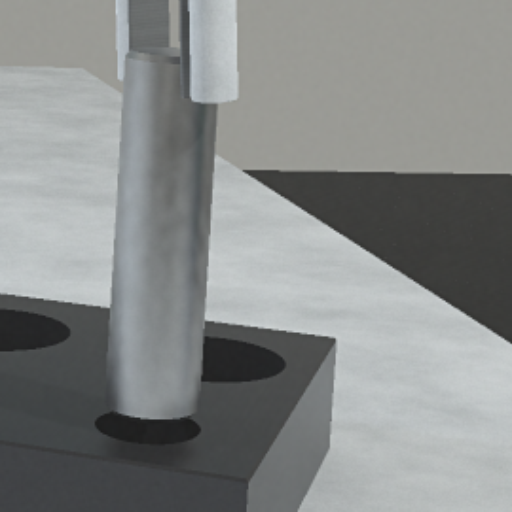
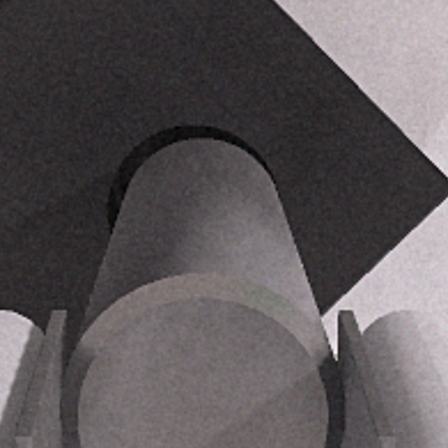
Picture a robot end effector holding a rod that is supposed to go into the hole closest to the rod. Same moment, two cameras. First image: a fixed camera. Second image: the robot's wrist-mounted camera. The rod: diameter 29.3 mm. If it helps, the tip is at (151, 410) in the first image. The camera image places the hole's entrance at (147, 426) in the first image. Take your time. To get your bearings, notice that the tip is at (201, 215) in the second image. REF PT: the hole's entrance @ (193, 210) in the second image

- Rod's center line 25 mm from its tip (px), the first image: (156, 330)
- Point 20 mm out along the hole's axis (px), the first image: (151, 362)
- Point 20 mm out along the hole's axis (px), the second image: (193, 231)
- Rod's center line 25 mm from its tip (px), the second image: (201, 242)
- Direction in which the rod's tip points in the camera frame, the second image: [0.00, -0.15, 0.99]
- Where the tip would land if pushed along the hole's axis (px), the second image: (201, 209)
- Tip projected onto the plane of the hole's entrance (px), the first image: (150, 427)
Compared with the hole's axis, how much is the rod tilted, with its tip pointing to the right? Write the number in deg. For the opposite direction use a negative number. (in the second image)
0
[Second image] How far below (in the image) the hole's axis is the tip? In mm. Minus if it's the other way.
0
